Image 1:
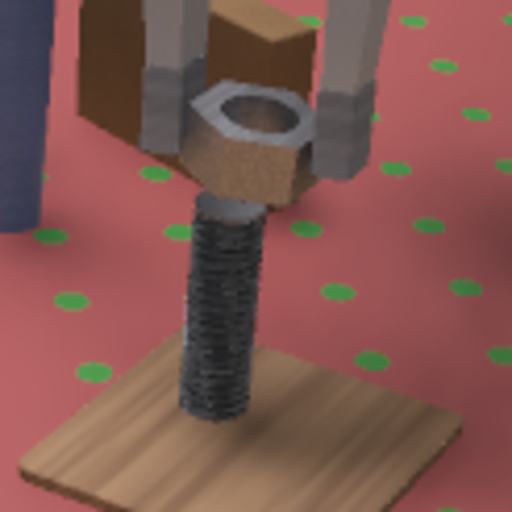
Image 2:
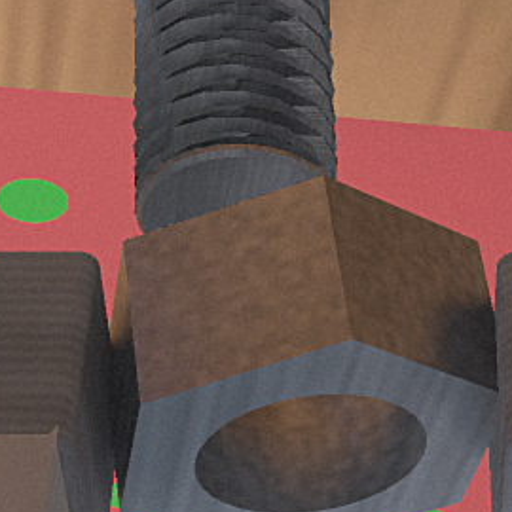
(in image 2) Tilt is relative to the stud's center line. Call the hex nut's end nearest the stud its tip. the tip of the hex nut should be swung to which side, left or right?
right
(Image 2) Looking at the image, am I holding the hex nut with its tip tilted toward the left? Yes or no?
Yes
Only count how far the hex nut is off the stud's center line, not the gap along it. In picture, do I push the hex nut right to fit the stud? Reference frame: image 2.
No
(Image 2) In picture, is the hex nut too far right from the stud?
Yes
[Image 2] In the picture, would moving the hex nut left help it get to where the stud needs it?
Yes
